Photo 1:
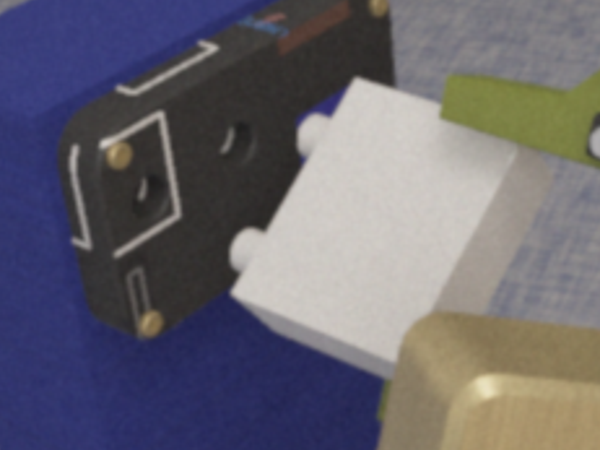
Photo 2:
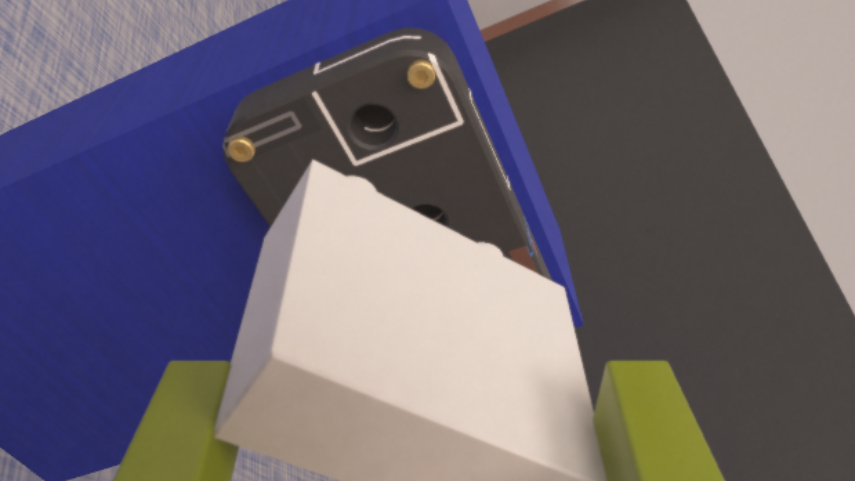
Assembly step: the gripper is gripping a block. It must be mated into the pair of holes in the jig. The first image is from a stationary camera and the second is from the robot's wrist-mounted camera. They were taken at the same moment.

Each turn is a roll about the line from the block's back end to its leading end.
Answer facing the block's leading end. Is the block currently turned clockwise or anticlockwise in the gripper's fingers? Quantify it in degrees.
32° anticlockwise

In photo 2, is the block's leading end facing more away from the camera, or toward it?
away

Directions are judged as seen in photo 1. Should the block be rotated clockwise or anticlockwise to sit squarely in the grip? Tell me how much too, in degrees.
32° anticlockwise

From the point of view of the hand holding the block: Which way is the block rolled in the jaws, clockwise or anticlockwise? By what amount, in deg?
32° clockwise

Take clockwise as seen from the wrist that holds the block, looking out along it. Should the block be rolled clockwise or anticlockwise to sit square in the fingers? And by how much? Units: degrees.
32° anticlockwise
